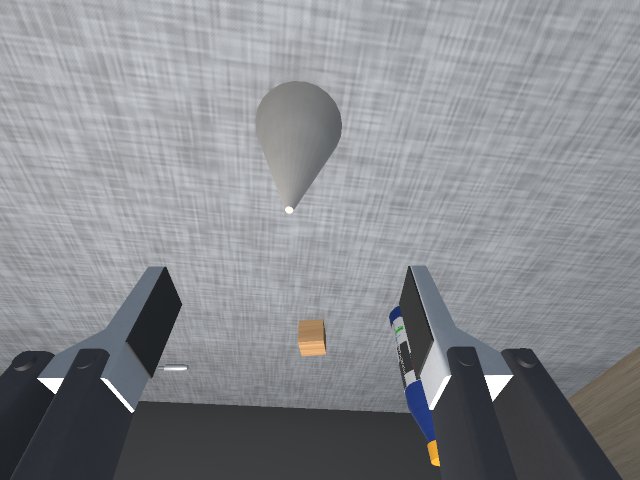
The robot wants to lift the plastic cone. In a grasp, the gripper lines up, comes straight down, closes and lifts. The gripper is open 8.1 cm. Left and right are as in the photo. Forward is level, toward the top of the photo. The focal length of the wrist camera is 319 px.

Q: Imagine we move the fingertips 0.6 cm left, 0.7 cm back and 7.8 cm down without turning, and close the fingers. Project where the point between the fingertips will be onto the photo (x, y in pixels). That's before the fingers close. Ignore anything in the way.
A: (288, 189)

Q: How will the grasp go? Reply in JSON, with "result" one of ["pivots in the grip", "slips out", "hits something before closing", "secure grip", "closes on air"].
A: {"result": "secure grip"}

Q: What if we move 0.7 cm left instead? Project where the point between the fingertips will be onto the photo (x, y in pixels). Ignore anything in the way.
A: (268, 286)

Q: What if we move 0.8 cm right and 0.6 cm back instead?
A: (311, 297)

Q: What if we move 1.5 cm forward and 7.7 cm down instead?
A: (297, 153)

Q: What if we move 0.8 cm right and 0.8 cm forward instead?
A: (312, 270)

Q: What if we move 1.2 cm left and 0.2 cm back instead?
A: (257, 290)

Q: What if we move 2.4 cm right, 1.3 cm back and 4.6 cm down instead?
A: (346, 234)

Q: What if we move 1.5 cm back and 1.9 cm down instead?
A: (294, 277)
